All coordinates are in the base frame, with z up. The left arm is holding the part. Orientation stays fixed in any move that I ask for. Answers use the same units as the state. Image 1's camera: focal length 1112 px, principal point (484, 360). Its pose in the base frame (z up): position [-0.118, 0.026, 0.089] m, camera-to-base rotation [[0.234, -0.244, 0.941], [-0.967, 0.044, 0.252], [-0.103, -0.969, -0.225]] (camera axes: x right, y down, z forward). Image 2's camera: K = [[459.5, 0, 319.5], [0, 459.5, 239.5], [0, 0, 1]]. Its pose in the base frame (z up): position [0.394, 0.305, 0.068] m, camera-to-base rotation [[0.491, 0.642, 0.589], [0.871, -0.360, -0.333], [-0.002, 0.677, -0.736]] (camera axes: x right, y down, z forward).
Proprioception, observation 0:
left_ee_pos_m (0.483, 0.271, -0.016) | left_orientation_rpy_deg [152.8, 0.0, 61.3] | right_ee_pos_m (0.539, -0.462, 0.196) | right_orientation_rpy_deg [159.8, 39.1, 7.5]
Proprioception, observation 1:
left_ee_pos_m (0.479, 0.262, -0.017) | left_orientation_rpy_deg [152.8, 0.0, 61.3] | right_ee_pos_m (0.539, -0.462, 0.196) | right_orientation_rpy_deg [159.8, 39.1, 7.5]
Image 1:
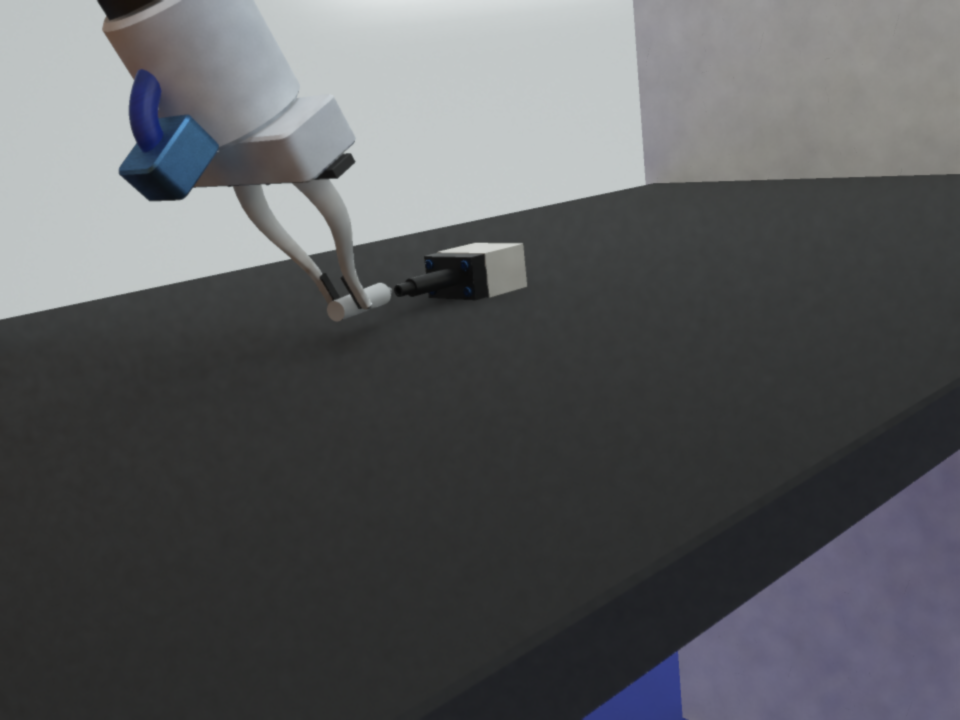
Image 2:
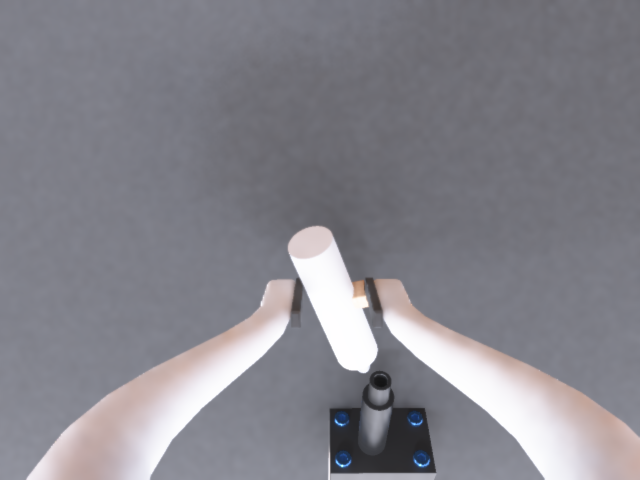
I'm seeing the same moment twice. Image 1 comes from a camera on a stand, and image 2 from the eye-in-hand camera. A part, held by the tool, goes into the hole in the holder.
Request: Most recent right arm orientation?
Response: [159.8, 39.1, 7.5]

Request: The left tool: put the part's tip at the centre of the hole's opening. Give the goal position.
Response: (0.494, 0.262, -0.020)
